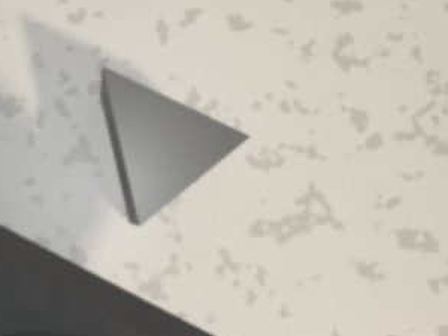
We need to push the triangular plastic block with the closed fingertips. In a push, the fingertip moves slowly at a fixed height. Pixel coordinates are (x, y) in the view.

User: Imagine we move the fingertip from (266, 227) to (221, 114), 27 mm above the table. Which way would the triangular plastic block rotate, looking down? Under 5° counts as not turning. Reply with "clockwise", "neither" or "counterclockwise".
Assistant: counterclockwise
